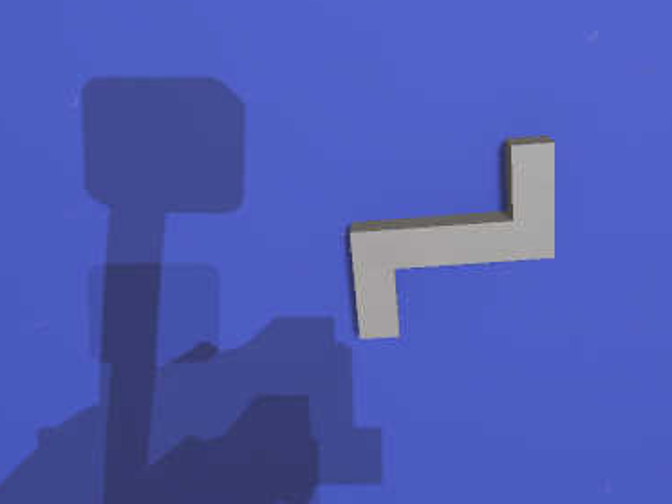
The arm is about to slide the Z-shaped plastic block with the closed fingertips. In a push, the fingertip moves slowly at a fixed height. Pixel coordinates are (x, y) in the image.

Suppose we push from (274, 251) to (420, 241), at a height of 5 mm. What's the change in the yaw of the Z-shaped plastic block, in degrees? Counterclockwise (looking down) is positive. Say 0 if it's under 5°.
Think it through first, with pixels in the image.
In the image, it goes mostly right.
The center of mass is at (451, 239).
The push's line passes through the center of mass.
Pushing right, through the center of mass, slides it with almost no turn.
Answer: 0
